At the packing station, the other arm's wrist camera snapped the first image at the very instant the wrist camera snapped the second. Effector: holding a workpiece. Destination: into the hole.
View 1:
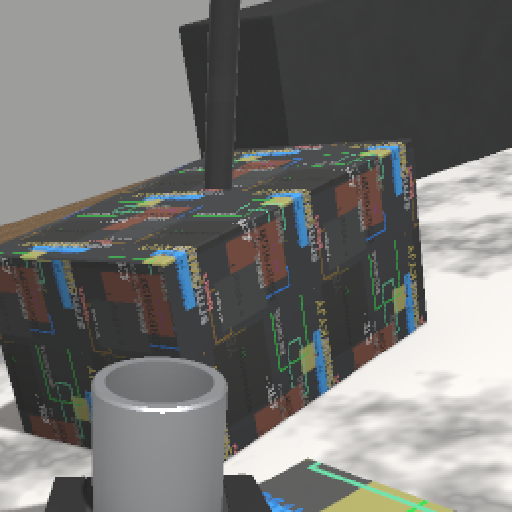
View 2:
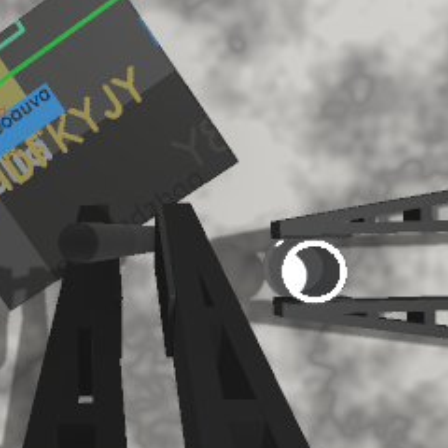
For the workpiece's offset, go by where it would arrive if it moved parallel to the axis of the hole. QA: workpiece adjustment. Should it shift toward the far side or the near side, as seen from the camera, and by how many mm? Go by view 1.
Near side, 34 mm

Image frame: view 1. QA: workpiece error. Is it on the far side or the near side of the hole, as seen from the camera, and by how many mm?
Far side, 34 mm

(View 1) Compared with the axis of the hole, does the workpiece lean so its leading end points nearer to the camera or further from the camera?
Nearer

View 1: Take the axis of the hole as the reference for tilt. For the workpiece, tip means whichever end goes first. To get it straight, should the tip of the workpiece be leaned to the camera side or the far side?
Lean it 7° to the far side.
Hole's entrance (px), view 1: (159, 381)
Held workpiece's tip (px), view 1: (217, 188)
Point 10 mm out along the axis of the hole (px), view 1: (160, 309)
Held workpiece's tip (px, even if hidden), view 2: (197, 236)
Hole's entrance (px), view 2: (314, 271)
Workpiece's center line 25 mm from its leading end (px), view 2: (188, 237)
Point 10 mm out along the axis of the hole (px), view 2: (320, 273)
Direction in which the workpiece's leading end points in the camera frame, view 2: [0.23, 0.03, 0.97]
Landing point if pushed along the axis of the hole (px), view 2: (194, 236)
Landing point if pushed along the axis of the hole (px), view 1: (212, 301)

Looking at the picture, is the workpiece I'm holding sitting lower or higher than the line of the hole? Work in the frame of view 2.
higher

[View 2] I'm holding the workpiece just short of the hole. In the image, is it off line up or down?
up
